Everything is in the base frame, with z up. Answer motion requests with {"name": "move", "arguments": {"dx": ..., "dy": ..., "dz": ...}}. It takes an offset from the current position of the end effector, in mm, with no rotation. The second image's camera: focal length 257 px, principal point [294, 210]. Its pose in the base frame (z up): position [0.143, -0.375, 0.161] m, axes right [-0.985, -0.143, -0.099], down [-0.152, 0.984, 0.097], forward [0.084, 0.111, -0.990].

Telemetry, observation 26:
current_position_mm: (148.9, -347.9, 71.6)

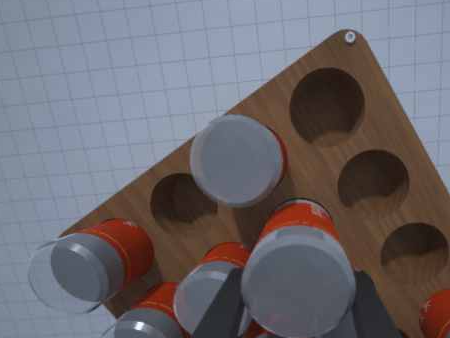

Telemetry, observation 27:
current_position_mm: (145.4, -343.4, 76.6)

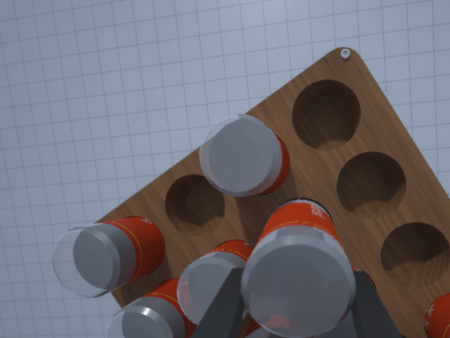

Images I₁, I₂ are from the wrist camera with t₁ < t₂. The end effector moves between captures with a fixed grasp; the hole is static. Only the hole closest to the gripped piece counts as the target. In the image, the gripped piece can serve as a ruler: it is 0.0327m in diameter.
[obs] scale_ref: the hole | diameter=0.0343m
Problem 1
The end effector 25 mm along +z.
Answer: {"name": "move", "arguments": {"dx": 0.0, "dy": 0.0, "dz": 25.0}}
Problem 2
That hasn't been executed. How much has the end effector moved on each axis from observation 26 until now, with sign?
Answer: (-3.5, 4.5, 5.0)
